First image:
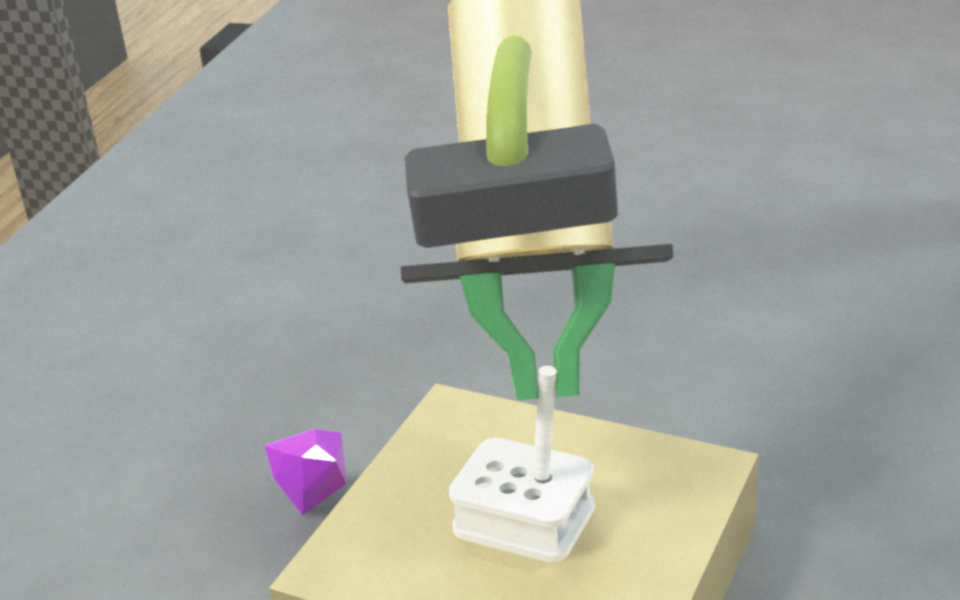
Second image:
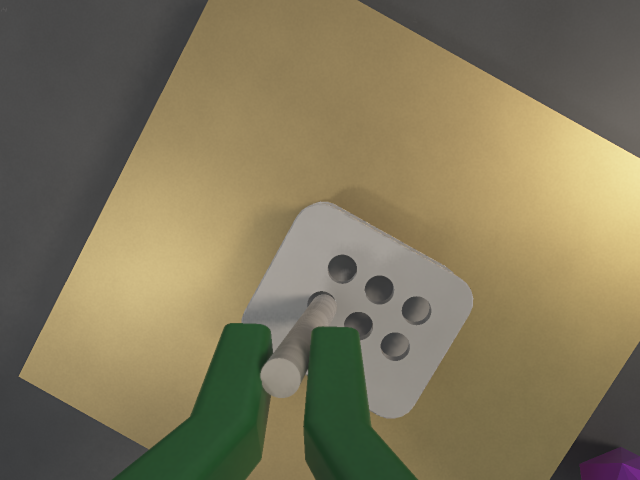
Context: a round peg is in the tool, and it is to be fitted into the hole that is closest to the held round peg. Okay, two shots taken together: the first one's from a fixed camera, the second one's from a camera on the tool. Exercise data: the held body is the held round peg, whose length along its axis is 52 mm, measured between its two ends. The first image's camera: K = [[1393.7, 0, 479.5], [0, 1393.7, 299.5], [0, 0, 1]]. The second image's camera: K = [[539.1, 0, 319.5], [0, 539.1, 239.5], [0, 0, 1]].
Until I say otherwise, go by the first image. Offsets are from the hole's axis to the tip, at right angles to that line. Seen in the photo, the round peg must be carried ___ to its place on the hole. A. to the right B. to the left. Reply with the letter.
A

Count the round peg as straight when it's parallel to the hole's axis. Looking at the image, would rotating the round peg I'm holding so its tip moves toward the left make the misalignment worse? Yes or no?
Yes

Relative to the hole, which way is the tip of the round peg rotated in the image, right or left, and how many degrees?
Left, 5.4 degrees
